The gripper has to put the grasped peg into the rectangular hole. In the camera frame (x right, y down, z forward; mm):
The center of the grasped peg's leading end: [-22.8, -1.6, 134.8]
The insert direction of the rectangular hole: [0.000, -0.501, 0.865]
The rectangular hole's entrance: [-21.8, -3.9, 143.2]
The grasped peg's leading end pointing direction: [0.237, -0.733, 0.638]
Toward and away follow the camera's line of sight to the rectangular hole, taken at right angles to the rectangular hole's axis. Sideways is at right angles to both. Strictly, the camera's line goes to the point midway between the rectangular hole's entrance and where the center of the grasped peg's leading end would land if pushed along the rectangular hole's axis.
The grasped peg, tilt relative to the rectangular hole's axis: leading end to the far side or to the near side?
Near side
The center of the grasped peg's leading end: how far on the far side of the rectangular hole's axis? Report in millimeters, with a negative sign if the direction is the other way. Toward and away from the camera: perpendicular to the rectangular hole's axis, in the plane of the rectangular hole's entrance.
-1.9
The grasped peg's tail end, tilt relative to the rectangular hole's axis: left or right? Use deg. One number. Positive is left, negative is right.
7.2
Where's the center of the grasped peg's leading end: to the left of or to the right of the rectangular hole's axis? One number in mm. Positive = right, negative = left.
-1.6
